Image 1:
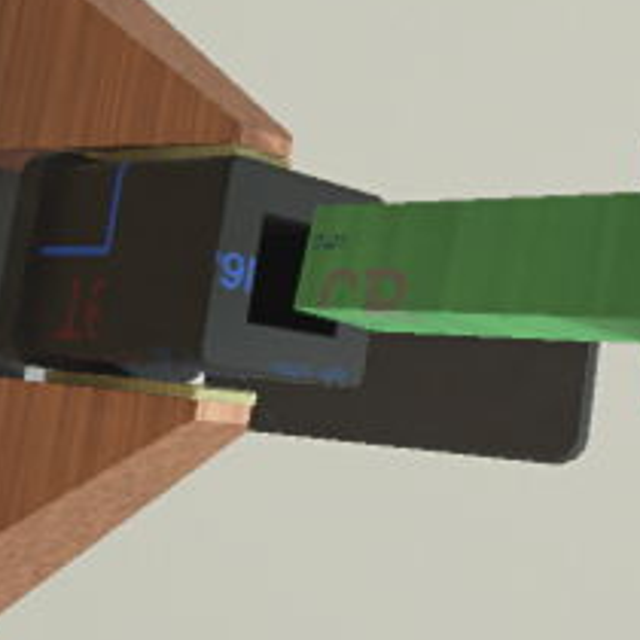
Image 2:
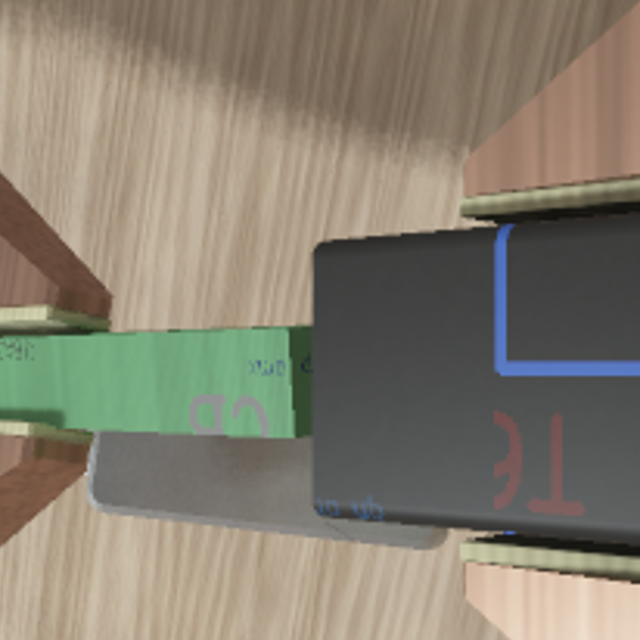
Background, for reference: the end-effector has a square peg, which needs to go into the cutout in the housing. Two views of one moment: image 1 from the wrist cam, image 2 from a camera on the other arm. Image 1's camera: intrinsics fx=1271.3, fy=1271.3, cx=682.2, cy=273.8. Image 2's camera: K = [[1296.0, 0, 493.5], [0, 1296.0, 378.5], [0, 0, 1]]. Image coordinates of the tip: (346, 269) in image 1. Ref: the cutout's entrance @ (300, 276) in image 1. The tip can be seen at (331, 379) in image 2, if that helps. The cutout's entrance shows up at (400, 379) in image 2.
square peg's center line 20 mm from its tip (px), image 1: (503, 270)
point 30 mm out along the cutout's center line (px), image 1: (528, 281)
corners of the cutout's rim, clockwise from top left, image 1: (265, 212), (349, 234), (334, 336), (247, 321)
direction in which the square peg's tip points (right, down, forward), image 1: [-0.80, 0.00, 0.60]
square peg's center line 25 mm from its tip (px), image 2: (156, 378)
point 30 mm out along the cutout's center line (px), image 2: (156, 379)
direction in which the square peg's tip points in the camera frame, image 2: [0.78, 0.00, -0.63]
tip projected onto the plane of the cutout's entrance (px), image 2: (434, 379)
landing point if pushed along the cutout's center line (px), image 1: (265, 268)
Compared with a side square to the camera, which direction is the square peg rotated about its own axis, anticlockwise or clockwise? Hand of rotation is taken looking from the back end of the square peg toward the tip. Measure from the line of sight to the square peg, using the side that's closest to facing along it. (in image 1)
clockwise
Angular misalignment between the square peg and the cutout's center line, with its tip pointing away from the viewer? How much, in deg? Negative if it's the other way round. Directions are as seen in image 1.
2
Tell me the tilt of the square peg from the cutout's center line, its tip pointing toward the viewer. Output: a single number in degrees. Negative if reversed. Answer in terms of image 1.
-2
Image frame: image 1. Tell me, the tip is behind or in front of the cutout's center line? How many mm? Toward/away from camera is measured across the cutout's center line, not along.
4 mm in front
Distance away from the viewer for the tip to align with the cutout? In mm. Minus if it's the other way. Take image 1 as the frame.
4
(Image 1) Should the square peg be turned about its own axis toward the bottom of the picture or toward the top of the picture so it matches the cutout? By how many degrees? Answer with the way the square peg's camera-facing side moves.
5° down
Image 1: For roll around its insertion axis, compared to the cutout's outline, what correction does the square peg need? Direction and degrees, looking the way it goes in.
Counterclockwise 5°
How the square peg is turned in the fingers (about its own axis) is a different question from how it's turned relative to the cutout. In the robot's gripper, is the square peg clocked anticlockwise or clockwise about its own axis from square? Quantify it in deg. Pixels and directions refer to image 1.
14° clockwise
